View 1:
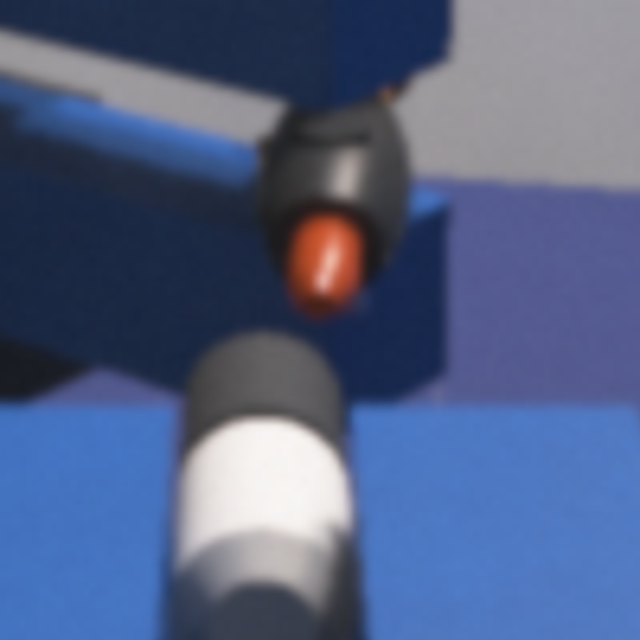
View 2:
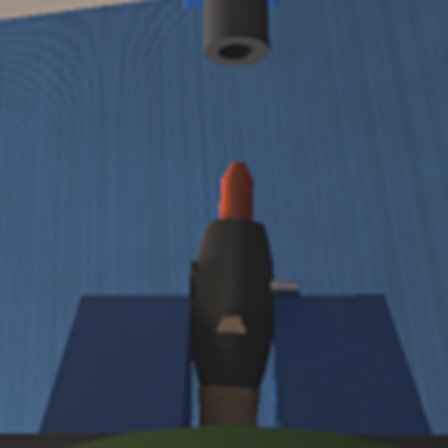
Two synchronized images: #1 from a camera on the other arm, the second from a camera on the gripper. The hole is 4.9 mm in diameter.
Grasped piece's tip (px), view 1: (320, 304)
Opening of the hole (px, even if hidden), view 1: (262, 407)
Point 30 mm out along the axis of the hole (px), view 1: (262, 212)
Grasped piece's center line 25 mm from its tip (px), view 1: (338, 145)
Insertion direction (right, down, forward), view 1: [0.00, 0.23, -0.97]
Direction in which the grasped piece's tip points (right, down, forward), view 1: [-0.07, 0.28, -0.96]
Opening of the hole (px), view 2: (236, 52)
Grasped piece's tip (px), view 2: (239, 163)
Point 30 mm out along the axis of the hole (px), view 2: (240, 271)
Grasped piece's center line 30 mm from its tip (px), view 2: (228, 400)
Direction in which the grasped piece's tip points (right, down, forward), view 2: [0.06, -0.93, 0.35]
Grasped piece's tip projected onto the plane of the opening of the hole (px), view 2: (237, 63)
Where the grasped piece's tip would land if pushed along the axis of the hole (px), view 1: (325, 408)
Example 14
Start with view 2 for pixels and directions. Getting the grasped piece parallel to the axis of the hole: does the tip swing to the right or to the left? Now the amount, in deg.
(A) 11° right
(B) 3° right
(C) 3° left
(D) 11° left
C
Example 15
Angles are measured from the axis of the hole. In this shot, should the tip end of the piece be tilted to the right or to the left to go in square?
It should be tilted to the left.
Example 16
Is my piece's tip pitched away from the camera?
No.
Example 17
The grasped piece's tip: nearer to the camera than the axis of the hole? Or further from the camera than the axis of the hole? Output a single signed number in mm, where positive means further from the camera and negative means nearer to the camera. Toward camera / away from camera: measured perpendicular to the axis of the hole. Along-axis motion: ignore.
3.6
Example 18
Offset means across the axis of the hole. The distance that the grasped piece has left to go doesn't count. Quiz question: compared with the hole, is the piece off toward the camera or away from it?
Away from it
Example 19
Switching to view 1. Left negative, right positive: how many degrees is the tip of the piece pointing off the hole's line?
-4°
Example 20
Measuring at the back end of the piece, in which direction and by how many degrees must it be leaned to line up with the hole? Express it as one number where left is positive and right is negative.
+4°
